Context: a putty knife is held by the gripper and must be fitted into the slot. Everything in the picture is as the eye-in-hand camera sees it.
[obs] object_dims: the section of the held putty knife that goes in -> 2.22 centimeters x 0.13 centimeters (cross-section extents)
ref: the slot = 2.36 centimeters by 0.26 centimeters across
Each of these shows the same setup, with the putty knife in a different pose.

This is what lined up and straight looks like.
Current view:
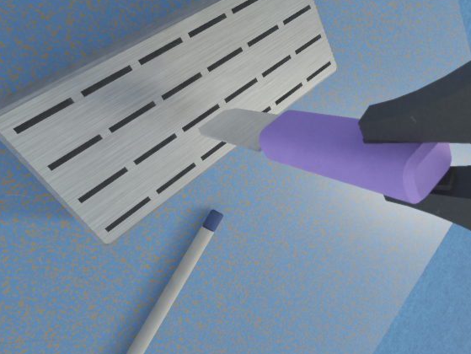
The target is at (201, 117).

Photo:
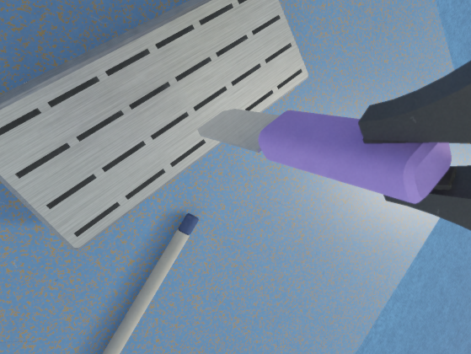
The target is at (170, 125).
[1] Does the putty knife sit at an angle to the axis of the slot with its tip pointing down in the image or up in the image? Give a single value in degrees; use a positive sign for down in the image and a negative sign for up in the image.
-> 0
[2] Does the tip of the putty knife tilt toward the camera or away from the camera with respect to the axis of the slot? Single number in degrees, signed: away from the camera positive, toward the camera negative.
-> 0
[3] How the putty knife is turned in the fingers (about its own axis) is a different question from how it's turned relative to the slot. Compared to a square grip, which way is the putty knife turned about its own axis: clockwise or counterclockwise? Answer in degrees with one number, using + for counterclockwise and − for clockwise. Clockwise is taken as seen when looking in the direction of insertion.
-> 0
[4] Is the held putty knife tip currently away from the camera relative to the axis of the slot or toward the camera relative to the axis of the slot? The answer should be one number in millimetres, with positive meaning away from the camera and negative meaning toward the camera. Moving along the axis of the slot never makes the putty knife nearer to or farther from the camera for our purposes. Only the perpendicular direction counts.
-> 7.5
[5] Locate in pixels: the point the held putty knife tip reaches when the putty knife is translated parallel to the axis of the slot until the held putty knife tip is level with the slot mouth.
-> (186, 115)
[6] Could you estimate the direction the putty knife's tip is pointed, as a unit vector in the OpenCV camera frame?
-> [-0.67, -0.17, 0.72]

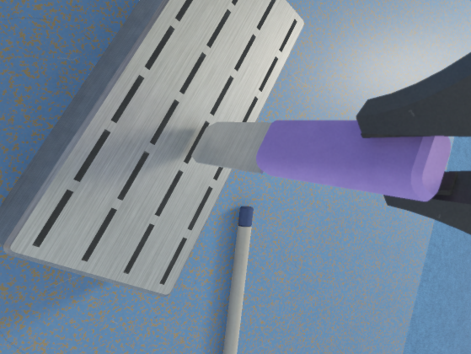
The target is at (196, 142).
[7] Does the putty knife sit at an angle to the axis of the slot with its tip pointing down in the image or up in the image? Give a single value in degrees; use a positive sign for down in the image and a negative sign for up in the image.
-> 0
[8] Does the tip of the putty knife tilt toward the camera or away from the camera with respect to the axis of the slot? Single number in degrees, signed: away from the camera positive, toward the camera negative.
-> 0
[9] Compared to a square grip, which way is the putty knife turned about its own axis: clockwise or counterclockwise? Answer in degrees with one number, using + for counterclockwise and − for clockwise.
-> 24
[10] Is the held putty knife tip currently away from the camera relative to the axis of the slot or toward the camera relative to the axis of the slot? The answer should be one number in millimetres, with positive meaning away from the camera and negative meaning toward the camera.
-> 0.2
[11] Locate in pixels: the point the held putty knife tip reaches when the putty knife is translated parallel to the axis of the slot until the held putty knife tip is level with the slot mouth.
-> (197, 141)
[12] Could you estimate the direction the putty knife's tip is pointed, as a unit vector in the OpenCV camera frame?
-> [-0.71, -0.08, 0.70]
